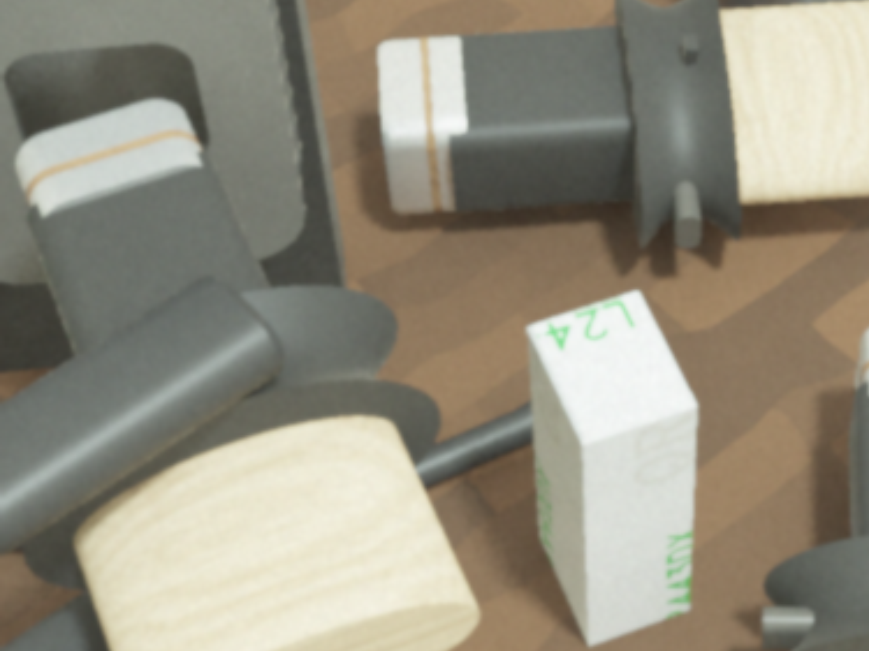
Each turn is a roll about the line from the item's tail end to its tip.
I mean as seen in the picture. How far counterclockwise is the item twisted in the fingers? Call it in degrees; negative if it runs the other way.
0
